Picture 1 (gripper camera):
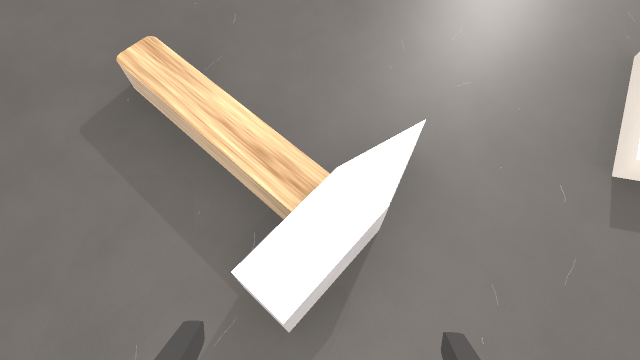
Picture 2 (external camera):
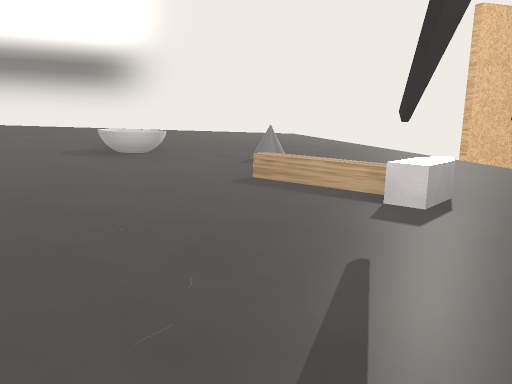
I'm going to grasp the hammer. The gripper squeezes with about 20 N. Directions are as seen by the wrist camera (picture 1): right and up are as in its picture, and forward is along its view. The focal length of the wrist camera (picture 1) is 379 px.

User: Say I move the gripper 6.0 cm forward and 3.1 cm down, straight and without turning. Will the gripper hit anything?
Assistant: Yes.

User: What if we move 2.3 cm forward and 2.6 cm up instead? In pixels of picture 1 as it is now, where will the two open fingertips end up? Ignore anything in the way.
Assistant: (223, 233) and (421, 241)

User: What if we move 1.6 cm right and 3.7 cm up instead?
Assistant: (257, 206) and (495, 215)
